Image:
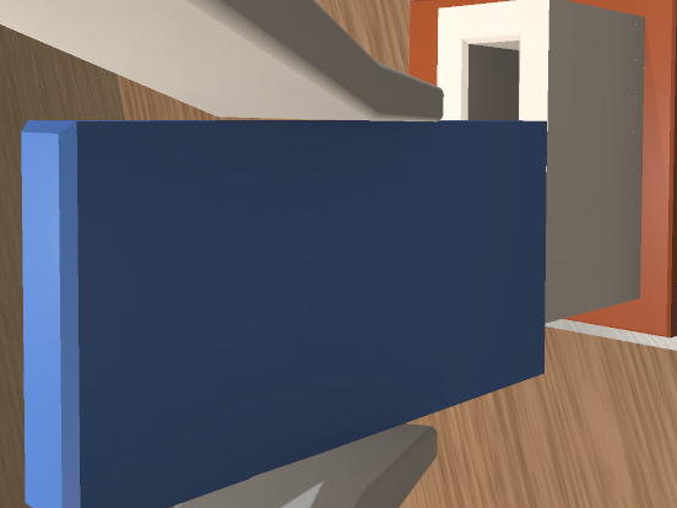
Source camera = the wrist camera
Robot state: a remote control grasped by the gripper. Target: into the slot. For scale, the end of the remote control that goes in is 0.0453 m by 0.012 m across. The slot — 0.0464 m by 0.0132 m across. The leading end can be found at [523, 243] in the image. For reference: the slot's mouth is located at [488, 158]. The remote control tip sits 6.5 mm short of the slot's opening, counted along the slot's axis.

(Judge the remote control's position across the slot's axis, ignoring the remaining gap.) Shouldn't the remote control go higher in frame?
Yes
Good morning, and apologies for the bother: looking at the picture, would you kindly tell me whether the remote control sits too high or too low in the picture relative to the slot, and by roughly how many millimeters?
Too low, by 16.7 mm
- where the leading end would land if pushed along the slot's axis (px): [544, 240]
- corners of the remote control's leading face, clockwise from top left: [505, 127], [545, 128], [543, 363], [503, 353]
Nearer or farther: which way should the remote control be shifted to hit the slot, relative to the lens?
Farther
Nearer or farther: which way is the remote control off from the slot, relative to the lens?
Nearer
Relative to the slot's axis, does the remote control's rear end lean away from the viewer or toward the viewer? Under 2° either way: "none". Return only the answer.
none
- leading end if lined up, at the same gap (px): [467, 159]
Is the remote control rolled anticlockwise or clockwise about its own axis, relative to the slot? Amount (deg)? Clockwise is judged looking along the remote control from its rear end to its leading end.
0°
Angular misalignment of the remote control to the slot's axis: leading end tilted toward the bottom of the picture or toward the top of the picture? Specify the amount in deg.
up, 1°
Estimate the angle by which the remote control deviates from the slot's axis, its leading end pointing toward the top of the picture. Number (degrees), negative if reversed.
1
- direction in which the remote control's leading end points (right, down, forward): [0.65, -0.02, 0.76]
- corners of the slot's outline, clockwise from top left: [465, 43], [516, 40], [513, 278], [462, 271]
